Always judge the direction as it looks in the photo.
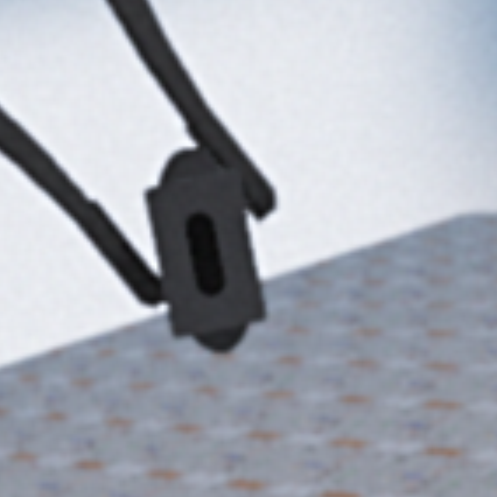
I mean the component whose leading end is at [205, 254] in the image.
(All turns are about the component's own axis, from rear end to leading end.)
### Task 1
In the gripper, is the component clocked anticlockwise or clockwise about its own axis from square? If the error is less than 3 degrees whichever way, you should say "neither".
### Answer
clockwise
